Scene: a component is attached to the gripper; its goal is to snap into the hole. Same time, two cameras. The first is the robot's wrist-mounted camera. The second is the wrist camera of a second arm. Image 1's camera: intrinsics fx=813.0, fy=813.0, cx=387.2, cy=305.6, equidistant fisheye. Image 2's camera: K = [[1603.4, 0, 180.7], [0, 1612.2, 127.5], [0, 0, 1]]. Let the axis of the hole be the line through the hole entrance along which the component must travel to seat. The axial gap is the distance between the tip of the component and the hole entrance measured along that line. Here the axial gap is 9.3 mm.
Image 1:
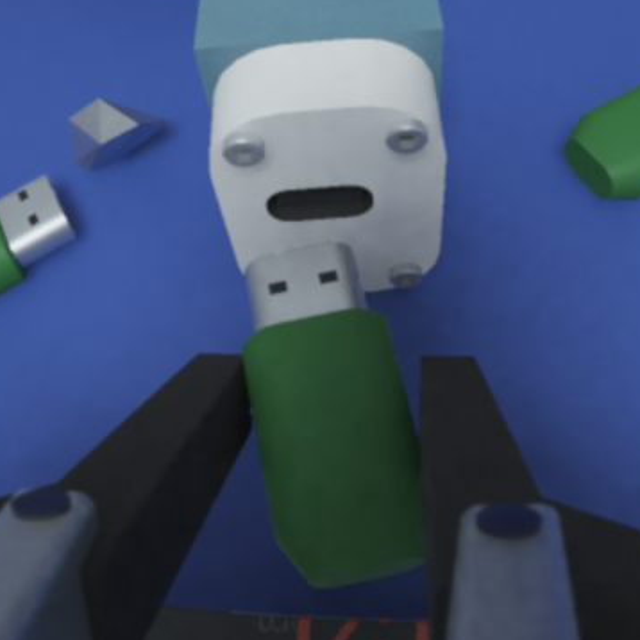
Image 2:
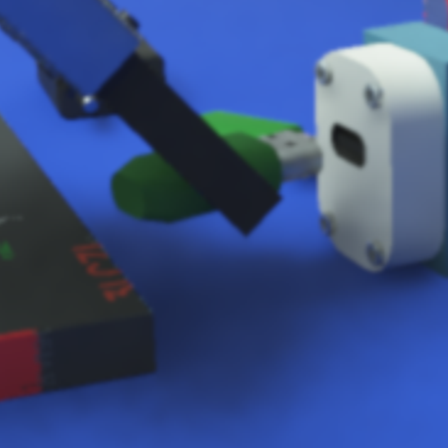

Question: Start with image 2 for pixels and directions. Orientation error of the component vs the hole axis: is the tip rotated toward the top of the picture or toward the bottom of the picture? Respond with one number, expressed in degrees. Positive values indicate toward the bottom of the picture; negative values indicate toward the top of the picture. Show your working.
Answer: Tip at (302, 152)
30 mm back along its center line: (185, 181)
If it were straight, that would be at (175, 175)
The difference has a component of 7.1 px toward the bottom of the picture
At about 4.84 px/mm, that's 7.1 / 4.84 = 1.5 mm
Its tail end leans asin(1.5 / 30) = 3° that way, so its tip points toward the top of the picture
Answer: -3

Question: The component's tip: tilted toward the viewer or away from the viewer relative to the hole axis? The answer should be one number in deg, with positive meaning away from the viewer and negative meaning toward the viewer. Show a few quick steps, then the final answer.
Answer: If it were straight, the component would be seen about 64° from end-on
It's seen about 56° from end-on
Its tail end leans 64 - 56 = 8° toward the viewer, so its tip points away from the viewer
Answer: +8

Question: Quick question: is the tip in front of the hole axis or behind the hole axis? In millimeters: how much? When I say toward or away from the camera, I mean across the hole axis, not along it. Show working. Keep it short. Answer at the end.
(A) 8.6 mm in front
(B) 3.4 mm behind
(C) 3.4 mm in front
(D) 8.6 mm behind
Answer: Image 2: tip at (302, 152), hole at (348, 145)
Image 1: tip at (299, 263), hole at (319, 203)
Let g be the gap along the axis, d the offset away from image 2's camera, and s the offset downward in image 2
s ≈ -0.4 mm
In image 2 it looks 9.9 mm out along the axis: 0.89 g + 0.46 d = 9.9
In image 1 it looks -3.3 mm across the axis (right is positive): -0.92 d + 0.4 s = -3.3
Solving: g = 9.4 mm, d = 3.4 mm
Answer: B

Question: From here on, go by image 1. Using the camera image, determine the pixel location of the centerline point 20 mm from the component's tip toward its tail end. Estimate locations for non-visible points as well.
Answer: (326, 391)

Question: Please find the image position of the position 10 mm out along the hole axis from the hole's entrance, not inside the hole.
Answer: (322, 261)

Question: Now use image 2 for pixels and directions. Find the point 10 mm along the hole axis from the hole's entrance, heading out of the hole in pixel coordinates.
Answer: (307, 152)

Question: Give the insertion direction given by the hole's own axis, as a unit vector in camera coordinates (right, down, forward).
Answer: [0.91, -0.16, 0.37]

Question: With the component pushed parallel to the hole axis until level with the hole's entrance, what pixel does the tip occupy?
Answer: (340, 144)

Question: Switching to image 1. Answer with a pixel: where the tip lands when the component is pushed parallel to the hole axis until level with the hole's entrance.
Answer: (297, 209)
